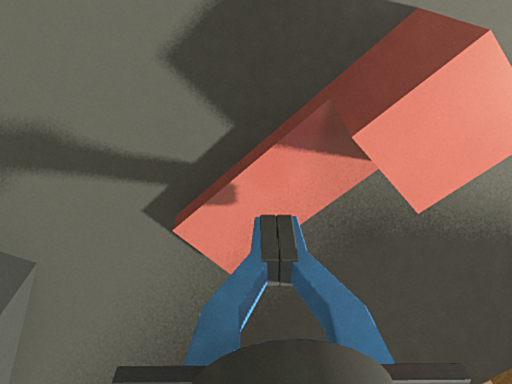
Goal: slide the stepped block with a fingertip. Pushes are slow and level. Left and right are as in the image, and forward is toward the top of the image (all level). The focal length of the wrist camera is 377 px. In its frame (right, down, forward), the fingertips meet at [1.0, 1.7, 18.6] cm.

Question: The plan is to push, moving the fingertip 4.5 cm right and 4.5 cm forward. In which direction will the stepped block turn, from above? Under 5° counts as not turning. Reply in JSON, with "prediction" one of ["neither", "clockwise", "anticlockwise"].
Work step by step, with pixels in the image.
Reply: The push goes from [275, 226] to [383, 142].
In the image, it goes mostly right.
The center of mass is at [356, 142]. Projected to the push's height, it's at [365, 157].
The push's line passes through the center of mass.
Pushing right, through the center of mass, slides it with almost no turn.
Answer: {"prediction": "neither"}
